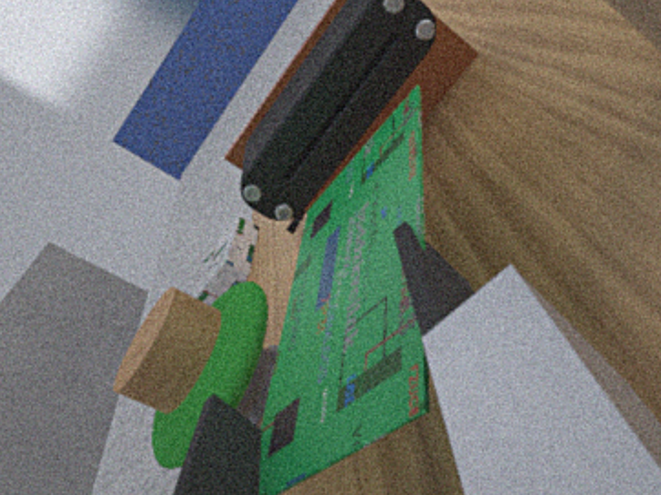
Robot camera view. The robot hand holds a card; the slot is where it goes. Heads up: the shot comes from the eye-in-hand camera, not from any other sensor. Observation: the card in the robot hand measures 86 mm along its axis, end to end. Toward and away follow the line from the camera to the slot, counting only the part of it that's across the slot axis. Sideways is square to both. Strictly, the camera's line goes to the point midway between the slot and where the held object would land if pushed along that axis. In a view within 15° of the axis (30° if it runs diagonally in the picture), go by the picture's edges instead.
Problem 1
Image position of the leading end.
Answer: [357, 154]
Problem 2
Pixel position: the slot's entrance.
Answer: [338, 111]
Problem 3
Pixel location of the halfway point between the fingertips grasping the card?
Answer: [331, 343]
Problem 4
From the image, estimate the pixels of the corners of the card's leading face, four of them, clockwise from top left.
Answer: [413, 88], [416, 90], [312, 209], [310, 207]
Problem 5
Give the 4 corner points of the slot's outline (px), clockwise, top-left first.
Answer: [392, 34], [397, 38], [289, 180], [284, 177]
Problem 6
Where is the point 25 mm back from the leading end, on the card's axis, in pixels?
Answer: [350, 214]
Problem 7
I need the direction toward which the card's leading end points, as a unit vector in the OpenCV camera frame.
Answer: [0.11, -0.65, 0.75]
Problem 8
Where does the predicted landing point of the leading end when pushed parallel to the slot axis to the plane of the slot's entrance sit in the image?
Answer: [349, 136]
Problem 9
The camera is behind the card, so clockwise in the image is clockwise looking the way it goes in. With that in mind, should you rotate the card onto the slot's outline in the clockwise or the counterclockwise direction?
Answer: Rotate it in the clockwise direction.
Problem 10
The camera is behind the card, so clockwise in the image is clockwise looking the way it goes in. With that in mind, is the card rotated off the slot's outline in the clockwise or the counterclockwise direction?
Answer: It's rotated off in the counterclockwise direction.
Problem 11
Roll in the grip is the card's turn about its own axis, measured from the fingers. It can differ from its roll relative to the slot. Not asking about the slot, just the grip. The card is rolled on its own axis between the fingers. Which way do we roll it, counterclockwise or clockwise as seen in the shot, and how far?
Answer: Clockwise, 13°
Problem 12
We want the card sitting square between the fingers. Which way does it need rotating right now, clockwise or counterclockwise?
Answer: It needs rotating clockwise, by 13°.
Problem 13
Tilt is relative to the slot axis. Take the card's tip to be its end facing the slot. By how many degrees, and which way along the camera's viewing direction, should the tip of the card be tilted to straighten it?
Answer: 10° away from the camera
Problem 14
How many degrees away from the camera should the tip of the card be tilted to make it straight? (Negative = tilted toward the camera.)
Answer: 10°
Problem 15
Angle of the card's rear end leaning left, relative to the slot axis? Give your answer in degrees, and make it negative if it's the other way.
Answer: 18
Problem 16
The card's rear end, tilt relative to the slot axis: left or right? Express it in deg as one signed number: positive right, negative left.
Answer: -18
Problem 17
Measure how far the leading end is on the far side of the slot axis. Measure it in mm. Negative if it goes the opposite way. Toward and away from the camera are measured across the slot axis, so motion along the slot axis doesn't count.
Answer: 8.8
